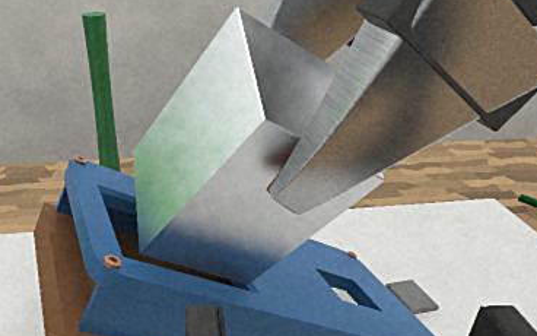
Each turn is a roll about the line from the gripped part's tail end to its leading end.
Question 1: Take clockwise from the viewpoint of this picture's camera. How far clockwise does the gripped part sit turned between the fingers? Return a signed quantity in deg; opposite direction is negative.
-11
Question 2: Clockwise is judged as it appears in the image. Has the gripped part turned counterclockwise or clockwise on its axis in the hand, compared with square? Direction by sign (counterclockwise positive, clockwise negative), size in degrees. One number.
11
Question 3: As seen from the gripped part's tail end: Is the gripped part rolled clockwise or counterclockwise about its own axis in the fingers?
counterclockwise
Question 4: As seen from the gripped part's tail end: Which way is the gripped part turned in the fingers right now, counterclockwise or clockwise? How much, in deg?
counterclockwise, 11°
